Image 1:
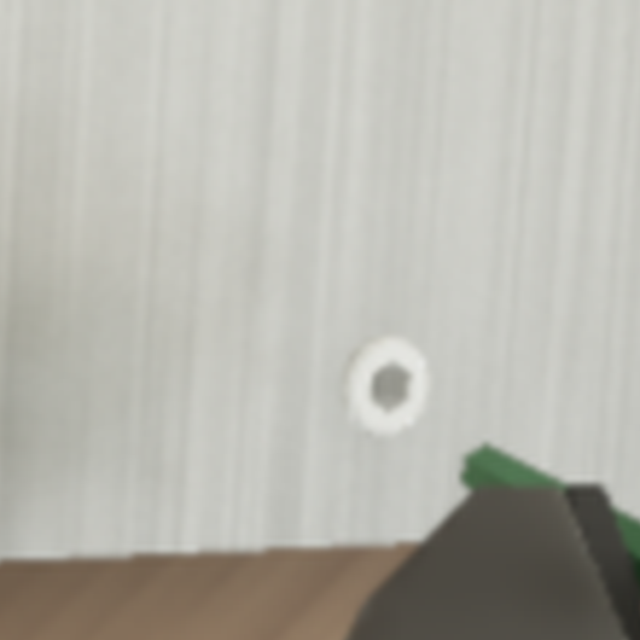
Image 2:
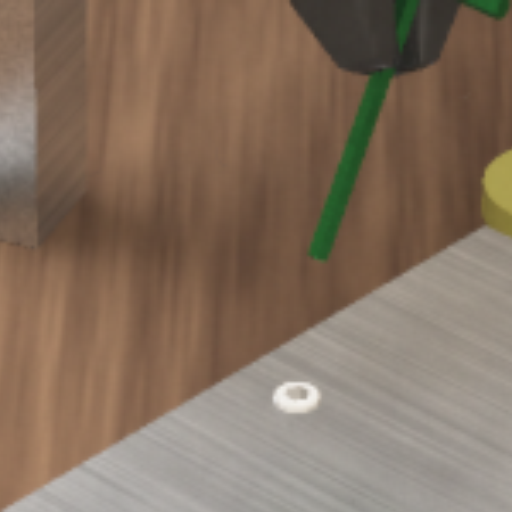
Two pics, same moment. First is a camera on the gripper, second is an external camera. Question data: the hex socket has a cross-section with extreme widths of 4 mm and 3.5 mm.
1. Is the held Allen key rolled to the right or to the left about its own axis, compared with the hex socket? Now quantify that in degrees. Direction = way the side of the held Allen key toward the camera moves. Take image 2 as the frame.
Unclear from this view: probably between 22 degrees left and 9 degrees right. A closer look or another angle would help.
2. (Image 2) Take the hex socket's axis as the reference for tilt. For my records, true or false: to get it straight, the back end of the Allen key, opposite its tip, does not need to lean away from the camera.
True
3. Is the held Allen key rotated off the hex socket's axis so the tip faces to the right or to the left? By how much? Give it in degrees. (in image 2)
left, 17 degrees
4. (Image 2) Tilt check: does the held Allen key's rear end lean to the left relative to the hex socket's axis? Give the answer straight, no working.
no
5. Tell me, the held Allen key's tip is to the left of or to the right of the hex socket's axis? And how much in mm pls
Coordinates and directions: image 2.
right, 2.2 mm
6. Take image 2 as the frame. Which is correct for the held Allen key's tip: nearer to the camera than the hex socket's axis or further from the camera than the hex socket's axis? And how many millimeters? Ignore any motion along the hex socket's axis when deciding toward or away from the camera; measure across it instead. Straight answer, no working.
further, 6.9 mm
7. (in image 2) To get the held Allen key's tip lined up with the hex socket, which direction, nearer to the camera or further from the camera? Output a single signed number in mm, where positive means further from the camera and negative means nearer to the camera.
-6.9
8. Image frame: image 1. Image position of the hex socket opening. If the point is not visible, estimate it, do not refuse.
(390, 386)
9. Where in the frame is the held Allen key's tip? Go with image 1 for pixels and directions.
(485, 470)
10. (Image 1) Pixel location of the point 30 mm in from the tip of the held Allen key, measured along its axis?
(630, 552)
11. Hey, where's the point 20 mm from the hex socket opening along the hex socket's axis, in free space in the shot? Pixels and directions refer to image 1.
(581, 425)
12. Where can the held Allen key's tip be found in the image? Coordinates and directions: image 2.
(317, 257)
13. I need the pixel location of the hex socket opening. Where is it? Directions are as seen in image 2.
(297, 393)
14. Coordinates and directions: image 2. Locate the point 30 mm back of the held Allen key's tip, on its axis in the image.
(386, 61)
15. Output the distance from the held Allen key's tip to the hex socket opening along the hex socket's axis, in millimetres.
19.2 mm
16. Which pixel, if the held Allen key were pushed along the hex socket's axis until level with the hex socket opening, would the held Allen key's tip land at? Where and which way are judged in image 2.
(313, 368)
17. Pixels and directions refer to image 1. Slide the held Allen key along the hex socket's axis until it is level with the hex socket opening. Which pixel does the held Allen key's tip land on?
(309, 427)
